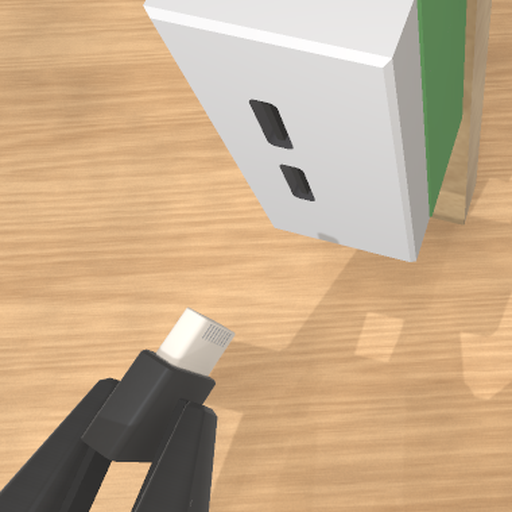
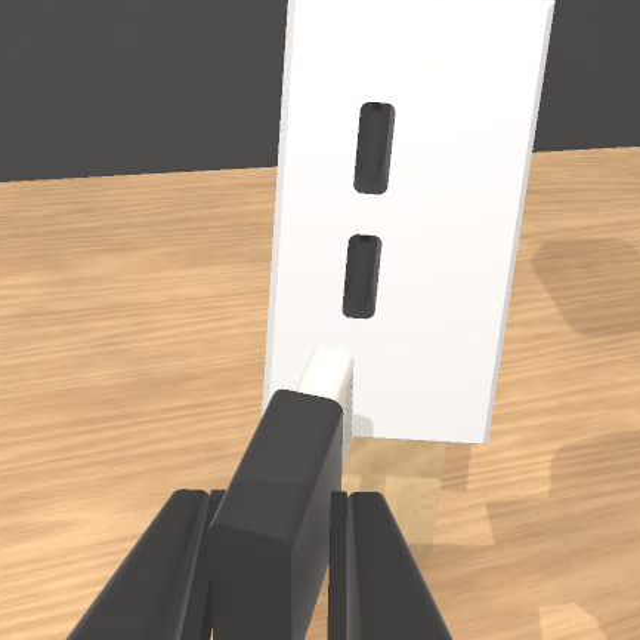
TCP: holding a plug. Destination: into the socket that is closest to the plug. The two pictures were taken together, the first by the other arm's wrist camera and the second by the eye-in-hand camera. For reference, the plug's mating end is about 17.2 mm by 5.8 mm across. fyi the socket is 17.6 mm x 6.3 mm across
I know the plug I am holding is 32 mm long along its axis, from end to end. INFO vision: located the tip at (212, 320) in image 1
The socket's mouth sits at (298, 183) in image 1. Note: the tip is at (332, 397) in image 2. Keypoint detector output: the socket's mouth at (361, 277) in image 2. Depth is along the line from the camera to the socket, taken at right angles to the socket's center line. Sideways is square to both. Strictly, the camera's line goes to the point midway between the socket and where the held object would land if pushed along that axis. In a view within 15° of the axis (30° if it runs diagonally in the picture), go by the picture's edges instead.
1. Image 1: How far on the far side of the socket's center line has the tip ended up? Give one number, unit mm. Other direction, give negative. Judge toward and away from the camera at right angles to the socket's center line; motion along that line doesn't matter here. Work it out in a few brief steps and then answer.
Image 1: tip at (212, 320), socket at (298, 183)
Image 2: tip at (332, 397), socket at (361, 277)
Let g be the gap along the axis, d the offset away from image 1's camera, and s the offset to the right in image 1
s ≈ -6.0 mm
In image 1 it looks 35.5 mm out along the axis: 0.92 g + 0.39 d + 0.01 s = 35.5
In image 2 it looks 16.2 mm out along the axis: 0.5 g + 0.75 d + 0.42 s = 16.2
Solving: g = 39.1 mm, d = -1.1 mm
Final answer: -1.1
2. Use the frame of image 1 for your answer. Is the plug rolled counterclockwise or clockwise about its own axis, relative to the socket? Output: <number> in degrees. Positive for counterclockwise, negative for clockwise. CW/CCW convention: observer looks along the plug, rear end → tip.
+3
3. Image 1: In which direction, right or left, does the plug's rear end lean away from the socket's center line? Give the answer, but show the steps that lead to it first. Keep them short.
Tip at (212, 320)
30 mm back along its center line: (130, 442)
If it were straight, that would be at (155, 456)
The difference has a component of 29.2 px left
At about 5.0 px/mm, that's 29.2 / 5.0 = 5.8 mm
Its rear end leans asin(5.8 / 30) = 11° that way, so its tip points right
Final answer: Left
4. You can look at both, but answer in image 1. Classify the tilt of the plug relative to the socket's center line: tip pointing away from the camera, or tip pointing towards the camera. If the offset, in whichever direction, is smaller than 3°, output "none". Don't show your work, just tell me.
Towards
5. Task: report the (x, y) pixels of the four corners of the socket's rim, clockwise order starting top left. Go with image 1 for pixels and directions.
(277, 163), (302, 169), (316, 202), (294, 197)
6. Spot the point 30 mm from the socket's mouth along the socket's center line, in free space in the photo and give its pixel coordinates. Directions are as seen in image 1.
(253, 293)
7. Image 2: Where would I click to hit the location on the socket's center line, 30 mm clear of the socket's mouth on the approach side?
(365, 379)
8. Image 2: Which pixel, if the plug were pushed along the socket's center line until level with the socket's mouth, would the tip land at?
(336, 258)
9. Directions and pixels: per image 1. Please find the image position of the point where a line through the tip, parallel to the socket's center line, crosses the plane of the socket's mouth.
(275, 172)
